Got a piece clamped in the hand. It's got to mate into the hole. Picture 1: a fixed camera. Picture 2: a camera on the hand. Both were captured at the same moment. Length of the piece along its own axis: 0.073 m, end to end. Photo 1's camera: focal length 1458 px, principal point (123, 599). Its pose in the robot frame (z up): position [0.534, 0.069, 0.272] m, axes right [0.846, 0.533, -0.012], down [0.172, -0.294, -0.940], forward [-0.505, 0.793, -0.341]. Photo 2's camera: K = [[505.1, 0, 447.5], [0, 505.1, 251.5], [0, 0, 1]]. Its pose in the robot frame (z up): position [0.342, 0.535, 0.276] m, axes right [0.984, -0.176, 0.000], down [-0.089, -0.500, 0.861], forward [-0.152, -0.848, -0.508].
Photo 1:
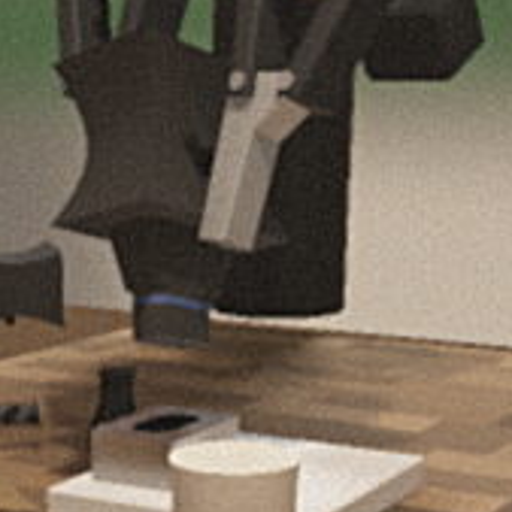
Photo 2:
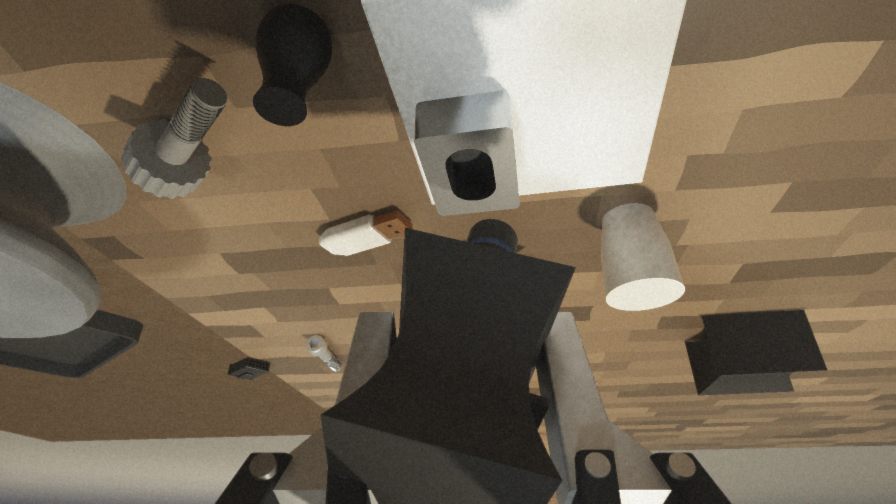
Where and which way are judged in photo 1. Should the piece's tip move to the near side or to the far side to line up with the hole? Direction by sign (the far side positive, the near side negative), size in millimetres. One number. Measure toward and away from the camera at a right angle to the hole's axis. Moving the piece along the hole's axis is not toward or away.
+6.2

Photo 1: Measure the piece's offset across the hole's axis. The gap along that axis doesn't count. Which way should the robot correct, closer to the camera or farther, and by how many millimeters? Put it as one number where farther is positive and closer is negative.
+6.2 mm

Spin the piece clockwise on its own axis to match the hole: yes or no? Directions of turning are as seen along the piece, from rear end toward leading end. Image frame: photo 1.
no

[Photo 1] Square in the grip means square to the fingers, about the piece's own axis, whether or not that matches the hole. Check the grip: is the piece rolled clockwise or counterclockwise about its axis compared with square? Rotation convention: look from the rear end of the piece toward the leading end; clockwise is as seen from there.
clockwise

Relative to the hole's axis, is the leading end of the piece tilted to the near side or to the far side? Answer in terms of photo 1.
near side

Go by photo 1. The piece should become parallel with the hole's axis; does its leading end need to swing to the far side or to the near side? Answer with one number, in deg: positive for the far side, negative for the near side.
+21

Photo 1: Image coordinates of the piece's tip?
(170, 342)

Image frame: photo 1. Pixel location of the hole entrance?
(165, 422)

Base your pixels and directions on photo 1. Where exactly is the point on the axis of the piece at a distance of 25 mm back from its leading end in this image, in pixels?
(171, 250)

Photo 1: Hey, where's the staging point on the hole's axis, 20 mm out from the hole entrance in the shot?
(165, 352)

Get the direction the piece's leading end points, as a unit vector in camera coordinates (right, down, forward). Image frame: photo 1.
[-0.01, 1.00, -0.02]

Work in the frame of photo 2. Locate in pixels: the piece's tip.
(490, 250)

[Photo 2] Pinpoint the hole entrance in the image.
(471, 176)

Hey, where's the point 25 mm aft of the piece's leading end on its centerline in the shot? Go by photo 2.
(474, 316)

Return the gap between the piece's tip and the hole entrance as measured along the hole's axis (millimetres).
23.8

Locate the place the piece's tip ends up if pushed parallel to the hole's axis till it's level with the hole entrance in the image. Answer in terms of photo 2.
(487, 184)

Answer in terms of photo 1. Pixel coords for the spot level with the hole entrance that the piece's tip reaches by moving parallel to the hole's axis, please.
(171, 427)
